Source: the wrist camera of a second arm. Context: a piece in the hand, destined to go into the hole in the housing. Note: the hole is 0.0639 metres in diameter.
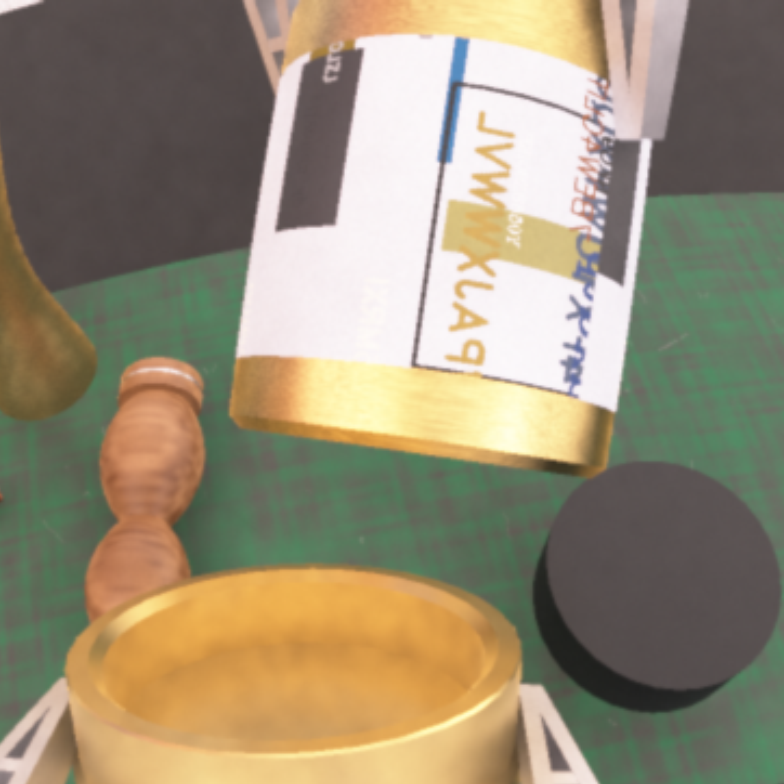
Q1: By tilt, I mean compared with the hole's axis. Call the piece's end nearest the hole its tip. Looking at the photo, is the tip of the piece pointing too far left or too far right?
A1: It's pointing too far left.

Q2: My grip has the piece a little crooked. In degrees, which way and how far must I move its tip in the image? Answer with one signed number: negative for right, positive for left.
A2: -8°

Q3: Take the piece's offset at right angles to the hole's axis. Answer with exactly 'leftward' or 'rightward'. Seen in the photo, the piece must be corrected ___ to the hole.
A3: leftward

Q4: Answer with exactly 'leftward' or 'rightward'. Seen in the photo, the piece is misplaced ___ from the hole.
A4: rightward

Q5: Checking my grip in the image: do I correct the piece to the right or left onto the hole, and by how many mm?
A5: Left, 20.9 mm

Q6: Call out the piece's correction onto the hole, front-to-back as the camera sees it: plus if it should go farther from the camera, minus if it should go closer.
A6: -10.5 mm

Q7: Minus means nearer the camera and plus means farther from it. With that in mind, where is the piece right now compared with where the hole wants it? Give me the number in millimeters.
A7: +10.5 mm

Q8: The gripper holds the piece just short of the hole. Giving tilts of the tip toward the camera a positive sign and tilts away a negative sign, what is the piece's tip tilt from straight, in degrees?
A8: +11°

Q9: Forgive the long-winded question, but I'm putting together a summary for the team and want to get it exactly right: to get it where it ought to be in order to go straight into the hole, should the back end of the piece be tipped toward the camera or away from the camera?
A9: Toward

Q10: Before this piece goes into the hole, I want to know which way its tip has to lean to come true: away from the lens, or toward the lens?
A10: Away from the lens
